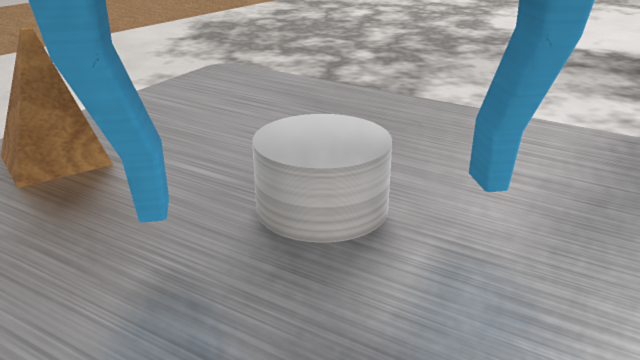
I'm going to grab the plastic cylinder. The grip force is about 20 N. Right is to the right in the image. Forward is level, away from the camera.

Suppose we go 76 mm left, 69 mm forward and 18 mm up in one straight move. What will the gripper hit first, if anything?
The plastic cylinder
